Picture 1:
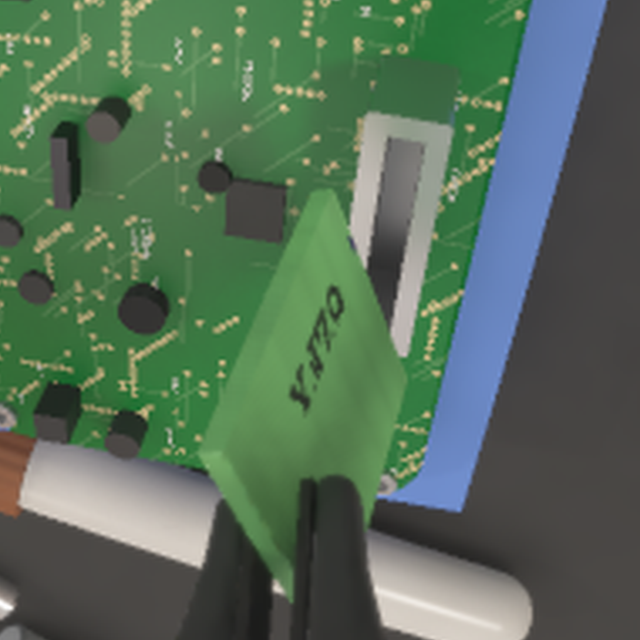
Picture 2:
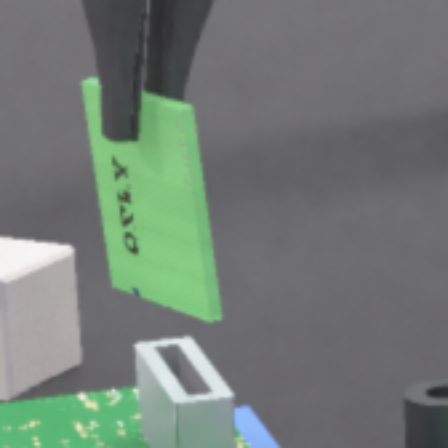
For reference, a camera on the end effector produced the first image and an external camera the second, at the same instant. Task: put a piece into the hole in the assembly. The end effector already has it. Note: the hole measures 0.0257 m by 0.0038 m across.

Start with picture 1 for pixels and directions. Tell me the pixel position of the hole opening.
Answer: (388,244)
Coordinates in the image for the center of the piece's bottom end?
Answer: (363,290)
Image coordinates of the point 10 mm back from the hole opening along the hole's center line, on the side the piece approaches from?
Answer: (377,303)
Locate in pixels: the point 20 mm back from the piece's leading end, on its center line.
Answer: (311,443)
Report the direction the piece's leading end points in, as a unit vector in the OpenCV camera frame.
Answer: [0.20, -0.74, 0.65]
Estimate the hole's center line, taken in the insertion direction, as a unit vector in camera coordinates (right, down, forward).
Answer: [0.11, -0.71, 0.70]
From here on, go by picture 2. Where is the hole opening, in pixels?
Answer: (182,369)
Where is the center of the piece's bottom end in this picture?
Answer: (166,302)
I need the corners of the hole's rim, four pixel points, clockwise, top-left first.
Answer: (152,346), (178,343), (214,393), (187,396)
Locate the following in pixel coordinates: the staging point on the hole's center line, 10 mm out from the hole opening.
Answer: (178,303)
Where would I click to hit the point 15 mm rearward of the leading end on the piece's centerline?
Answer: (152,205)
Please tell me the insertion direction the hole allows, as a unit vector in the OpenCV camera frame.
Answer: [0.04, 0.96, 0.28]
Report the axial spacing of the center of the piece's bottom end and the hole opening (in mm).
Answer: 9.9
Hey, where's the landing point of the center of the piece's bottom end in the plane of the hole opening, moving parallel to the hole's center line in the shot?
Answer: (170,368)
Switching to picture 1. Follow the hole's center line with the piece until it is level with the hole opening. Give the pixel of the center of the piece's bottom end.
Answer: (375,232)
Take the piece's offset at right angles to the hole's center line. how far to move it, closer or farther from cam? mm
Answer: farther, 1.2 mm
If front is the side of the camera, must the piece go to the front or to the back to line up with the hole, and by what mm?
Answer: To the back, 1.2 mm.
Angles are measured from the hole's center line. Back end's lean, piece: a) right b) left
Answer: b
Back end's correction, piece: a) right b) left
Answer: a
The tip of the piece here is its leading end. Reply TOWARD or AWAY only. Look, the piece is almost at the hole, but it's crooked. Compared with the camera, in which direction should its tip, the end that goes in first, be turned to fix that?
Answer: AWAY
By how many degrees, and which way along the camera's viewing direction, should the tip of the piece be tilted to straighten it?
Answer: 4° away from the camera
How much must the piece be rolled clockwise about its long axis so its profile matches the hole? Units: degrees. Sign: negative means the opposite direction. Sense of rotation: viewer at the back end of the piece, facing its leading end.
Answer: 25
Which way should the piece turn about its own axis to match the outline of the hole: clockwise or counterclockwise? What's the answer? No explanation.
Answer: Clockwise
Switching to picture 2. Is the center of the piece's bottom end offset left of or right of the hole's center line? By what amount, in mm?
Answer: 1.7 mm left
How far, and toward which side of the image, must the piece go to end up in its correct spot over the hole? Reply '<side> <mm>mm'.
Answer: right 1.7mm
